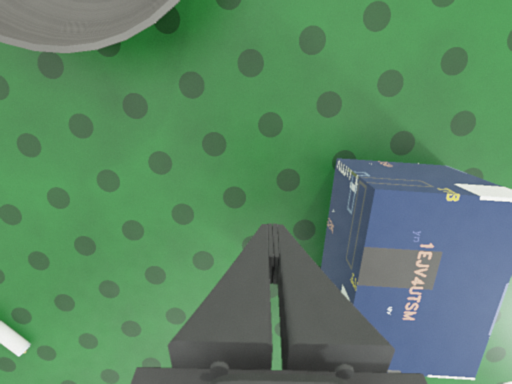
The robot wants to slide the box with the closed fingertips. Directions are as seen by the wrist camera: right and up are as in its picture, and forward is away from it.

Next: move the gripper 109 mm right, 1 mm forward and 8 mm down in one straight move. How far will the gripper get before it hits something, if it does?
About 34 mm
